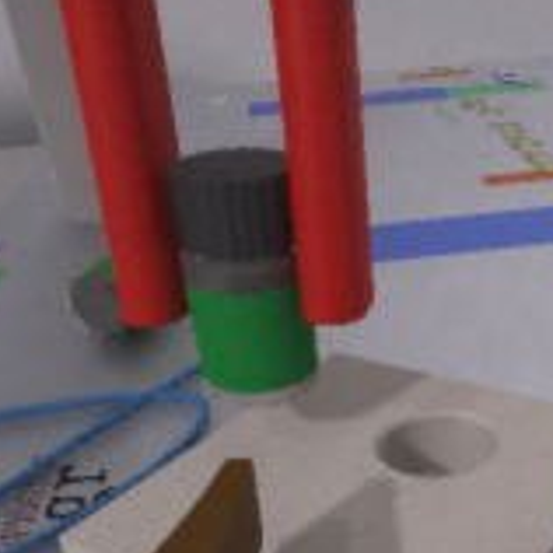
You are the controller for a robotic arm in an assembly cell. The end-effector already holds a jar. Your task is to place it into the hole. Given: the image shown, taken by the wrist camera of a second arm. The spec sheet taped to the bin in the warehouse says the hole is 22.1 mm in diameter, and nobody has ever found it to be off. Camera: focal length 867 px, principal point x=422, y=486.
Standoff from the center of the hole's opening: 10.8 mm
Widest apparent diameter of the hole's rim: 118 px
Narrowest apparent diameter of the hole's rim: 62 px

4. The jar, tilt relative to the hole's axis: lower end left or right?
Left
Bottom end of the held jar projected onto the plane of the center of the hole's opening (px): x=272, y=435
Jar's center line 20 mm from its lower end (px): x=249, y=282

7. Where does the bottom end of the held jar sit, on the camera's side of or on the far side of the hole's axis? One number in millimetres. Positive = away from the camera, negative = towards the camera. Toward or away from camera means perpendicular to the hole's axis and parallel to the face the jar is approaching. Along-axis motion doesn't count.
+9.1

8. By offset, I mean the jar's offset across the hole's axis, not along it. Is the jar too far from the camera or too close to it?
Too far from the camera, by 9.1 mm.
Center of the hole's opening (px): x=438, y=441
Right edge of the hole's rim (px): x=496, y=434
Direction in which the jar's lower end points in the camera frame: [0.01, 0.81, 0.58]
